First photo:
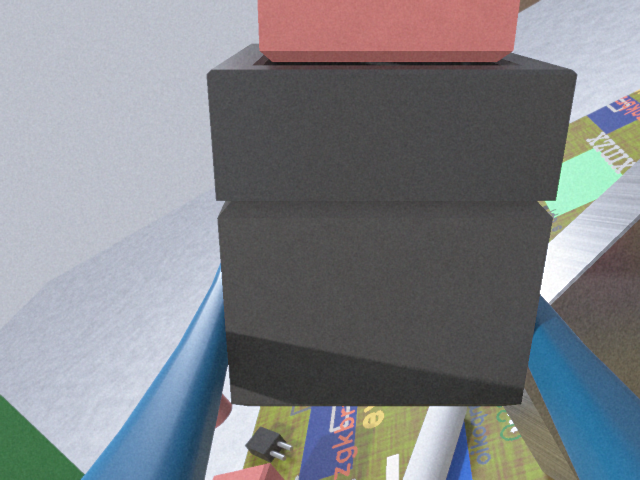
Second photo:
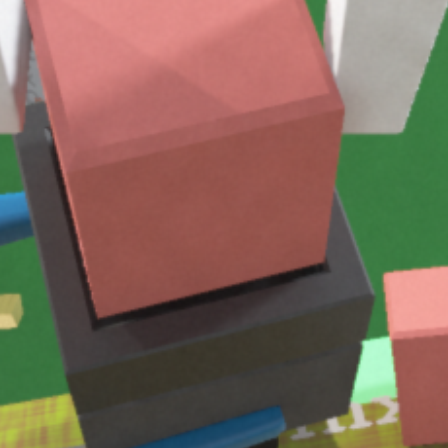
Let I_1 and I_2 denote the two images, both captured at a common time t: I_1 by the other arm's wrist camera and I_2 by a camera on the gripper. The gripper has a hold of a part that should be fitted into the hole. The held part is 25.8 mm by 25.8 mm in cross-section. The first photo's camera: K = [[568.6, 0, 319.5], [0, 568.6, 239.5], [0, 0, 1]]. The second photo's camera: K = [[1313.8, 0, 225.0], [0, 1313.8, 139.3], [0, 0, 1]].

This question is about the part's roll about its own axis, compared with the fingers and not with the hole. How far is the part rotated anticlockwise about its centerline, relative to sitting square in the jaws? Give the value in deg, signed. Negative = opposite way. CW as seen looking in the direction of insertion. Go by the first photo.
15.3
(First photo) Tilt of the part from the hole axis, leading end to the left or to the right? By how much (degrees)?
0.0 degrees
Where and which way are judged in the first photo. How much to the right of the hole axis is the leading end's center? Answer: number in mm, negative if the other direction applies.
0
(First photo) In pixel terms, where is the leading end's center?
[374, 52]
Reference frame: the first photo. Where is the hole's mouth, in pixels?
[375, 53]
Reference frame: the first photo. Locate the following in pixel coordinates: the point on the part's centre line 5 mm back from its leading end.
[376, 8]
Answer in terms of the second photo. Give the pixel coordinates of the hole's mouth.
[183, 197]
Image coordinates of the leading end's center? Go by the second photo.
[183, 195]
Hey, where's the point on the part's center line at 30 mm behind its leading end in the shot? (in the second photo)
[173, 45]
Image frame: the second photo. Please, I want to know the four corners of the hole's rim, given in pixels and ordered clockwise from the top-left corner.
[49, 129], [260, 81], [325, 269], [96, 326]
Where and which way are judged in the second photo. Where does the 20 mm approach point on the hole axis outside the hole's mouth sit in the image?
[177, 104]
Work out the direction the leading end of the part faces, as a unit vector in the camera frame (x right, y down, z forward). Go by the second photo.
[0.00, 0.52, 0.86]
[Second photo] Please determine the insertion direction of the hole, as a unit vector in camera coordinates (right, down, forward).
[0.00, 0.52, 0.86]
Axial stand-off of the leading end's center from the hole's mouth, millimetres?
0 mm
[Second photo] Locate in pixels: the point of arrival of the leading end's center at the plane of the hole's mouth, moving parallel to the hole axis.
[183, 196]
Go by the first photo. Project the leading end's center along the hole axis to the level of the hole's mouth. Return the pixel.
[374, 53]
